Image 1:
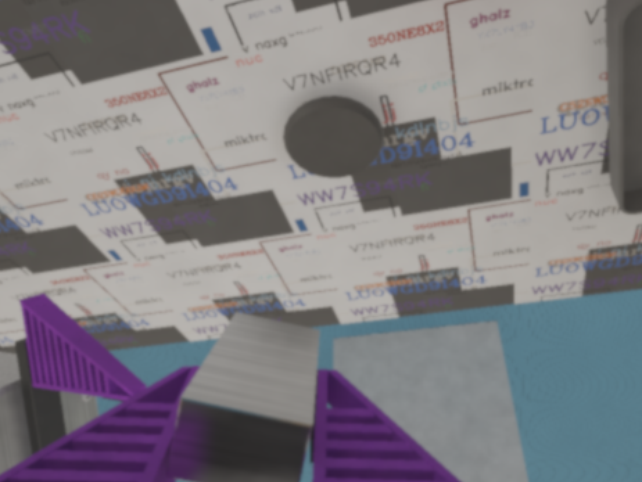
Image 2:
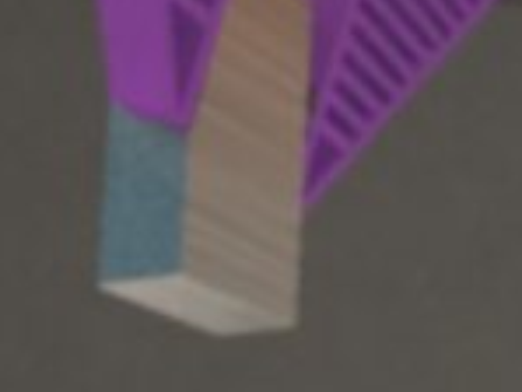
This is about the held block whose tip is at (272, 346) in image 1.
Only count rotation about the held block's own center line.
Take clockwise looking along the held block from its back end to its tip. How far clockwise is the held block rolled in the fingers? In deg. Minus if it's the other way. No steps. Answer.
+11

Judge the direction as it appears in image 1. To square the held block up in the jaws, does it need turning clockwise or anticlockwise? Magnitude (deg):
11° anticlockwise

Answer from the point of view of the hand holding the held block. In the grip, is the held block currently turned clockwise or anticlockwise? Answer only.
Clockwise
